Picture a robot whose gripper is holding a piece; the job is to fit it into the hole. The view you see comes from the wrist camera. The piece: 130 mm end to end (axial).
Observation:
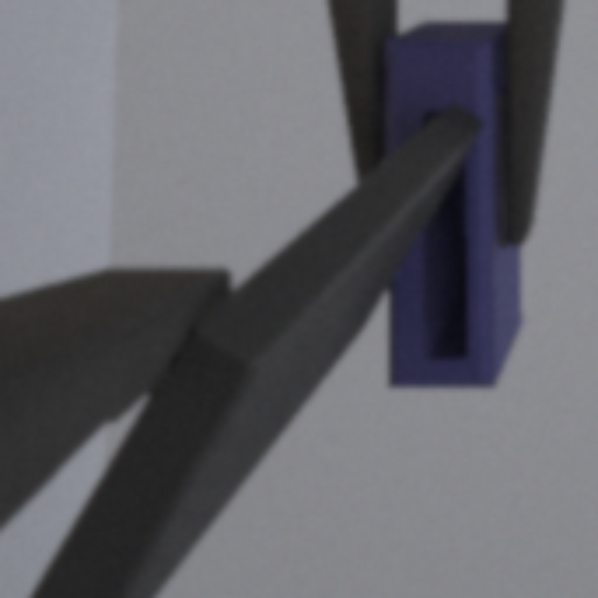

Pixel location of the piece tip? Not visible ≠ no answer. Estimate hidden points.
(407, 216)

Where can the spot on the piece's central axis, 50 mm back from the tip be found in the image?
(335, 295)

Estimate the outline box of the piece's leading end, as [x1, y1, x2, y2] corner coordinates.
[332, 105, 482, 326]

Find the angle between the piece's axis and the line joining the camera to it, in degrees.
18.3°

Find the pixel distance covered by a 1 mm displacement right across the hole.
5.2

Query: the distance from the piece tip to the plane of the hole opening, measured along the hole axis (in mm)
0.2 mm

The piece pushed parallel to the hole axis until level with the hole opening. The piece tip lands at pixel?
(407, 215)

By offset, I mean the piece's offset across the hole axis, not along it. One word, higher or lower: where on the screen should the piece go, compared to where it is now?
lower

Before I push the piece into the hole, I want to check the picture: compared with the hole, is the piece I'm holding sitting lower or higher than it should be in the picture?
higher

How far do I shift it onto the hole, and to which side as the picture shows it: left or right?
7.2 mm to the right

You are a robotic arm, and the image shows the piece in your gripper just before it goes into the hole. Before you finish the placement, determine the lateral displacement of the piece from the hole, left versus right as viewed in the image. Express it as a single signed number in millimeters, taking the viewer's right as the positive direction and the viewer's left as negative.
-7.2 mm

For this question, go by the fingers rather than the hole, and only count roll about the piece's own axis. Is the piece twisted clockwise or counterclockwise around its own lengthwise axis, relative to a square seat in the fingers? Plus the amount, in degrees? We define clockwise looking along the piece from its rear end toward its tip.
Clockwise, 31.3°

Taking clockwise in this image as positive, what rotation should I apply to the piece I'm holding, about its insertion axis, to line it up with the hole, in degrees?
-31.3°

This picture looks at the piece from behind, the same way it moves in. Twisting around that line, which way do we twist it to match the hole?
Counterclockwise.

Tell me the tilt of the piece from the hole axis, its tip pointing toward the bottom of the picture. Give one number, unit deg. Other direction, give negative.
-0.1

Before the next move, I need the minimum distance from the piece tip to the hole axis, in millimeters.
8.0 mm
